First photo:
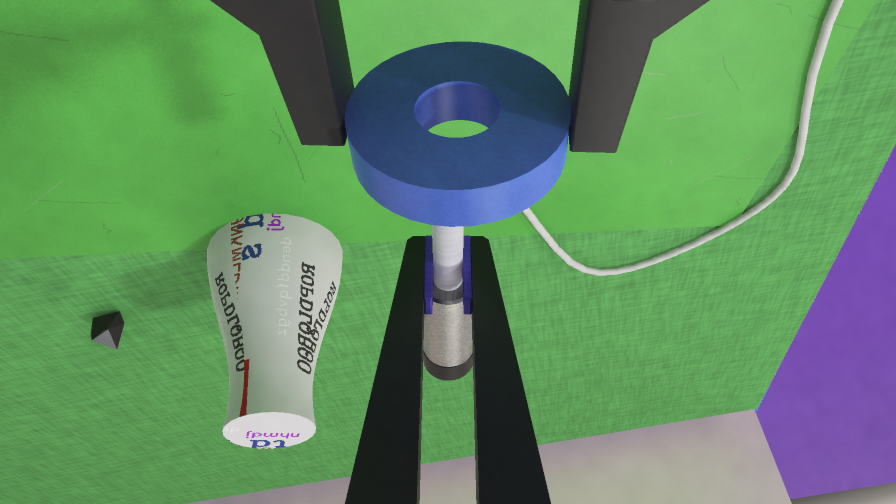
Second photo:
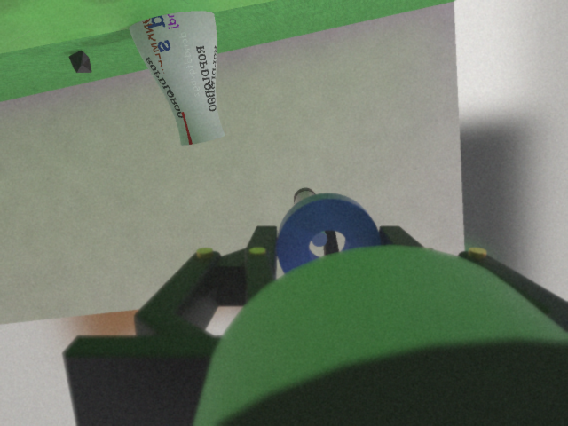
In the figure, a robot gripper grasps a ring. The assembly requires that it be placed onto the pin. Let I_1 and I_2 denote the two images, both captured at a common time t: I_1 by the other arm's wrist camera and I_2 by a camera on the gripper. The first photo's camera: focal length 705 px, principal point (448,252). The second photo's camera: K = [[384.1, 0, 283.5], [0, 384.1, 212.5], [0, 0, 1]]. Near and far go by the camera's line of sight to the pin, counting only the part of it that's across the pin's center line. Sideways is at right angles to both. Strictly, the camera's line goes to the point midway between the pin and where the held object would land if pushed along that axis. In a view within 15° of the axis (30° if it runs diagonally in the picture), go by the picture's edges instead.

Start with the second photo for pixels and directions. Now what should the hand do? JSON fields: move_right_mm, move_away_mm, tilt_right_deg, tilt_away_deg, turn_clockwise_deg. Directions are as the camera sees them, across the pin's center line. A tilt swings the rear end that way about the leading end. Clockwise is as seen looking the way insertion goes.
{"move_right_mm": -2.4, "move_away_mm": 0.9, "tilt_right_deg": 2, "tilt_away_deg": 1, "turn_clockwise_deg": 0}
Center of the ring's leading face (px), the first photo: (458,147)
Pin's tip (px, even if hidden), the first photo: (447,176)
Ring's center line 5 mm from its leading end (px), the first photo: (457,125)
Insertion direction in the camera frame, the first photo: [0.00, 0.62, 0.78]
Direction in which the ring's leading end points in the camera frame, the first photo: [0.04, 0.63, 0.78]
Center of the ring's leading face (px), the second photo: (326,240)
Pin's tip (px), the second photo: (319,239)
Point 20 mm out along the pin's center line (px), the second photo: (326,259)
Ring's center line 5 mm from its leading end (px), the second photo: (327,245)
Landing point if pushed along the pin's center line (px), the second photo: (324,235)
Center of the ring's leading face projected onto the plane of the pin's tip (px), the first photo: (458,170)
